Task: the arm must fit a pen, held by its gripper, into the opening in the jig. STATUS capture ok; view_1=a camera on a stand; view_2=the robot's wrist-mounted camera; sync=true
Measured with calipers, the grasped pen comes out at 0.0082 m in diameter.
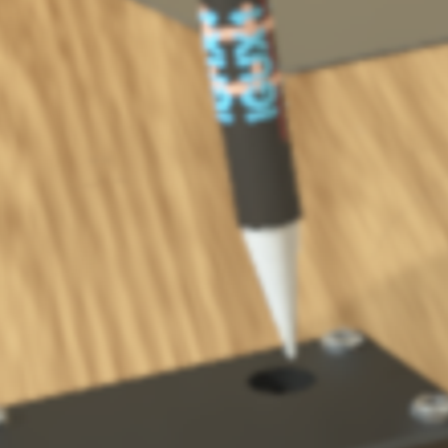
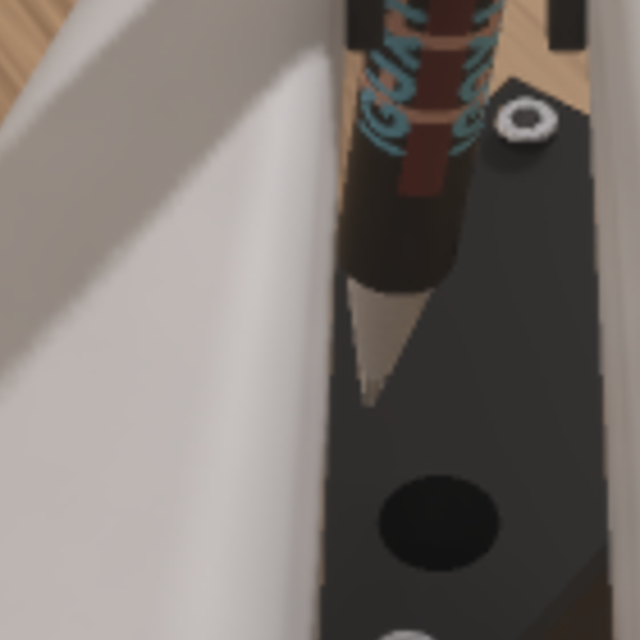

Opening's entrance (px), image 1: (281, 380)
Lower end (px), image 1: (292, 355)
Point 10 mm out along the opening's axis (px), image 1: (277, 306)
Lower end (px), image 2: (369, 401)
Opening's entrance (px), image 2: (438, 522)
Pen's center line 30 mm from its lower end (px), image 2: (416, 125)
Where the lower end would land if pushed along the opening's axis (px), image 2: (371, 454)
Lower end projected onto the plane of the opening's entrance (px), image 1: (294, 404)

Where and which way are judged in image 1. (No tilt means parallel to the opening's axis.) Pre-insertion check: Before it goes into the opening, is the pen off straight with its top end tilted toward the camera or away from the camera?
Its top end is tilted 4° away from the camera.

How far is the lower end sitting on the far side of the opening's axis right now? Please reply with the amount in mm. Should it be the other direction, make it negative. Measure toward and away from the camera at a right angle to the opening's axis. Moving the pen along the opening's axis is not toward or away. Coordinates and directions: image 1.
-7.9

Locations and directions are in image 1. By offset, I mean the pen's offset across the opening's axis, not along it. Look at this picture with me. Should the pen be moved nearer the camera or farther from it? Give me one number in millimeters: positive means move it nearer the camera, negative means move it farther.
-7.9 mm

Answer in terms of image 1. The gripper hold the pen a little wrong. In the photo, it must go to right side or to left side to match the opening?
Left side

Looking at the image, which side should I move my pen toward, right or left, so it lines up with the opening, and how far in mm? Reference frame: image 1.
Left, 1.5 mm

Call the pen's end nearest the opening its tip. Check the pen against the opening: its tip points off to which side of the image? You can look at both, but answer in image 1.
Right

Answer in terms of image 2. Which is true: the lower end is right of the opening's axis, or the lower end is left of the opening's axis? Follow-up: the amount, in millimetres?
Left, 4.8 mm

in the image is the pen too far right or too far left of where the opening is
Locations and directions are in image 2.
too far left
